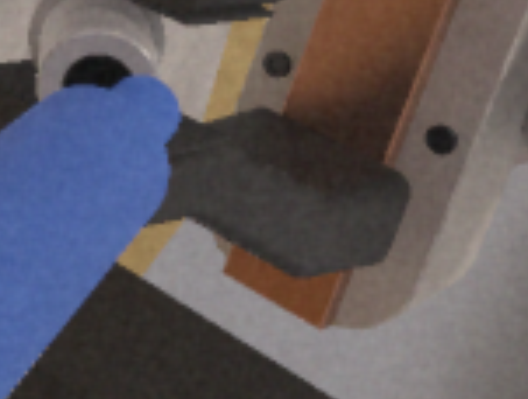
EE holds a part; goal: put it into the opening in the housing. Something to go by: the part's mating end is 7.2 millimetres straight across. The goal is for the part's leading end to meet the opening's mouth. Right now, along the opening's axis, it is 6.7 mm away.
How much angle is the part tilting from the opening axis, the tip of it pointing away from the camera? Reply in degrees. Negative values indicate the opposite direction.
4
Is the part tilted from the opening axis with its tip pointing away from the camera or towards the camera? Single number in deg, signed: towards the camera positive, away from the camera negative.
-4
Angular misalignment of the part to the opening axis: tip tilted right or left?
Right
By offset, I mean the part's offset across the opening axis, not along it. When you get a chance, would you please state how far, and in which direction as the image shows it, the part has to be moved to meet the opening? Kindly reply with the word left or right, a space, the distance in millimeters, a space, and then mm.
left 4.4 mm
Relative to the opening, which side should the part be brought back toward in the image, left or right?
Left
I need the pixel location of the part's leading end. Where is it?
(144, 109)
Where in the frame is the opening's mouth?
(99, 90)
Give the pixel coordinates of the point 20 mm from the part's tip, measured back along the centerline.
(82, 169)
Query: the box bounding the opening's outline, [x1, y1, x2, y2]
[63, 55, 135, 124]
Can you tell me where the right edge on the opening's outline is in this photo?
(135, 87)
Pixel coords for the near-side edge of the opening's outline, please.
(95, 55)
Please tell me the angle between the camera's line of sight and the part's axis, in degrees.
22
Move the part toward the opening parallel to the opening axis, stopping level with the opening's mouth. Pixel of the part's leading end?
(141, 88)
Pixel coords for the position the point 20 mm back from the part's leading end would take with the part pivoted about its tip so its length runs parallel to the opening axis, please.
(156, 183)
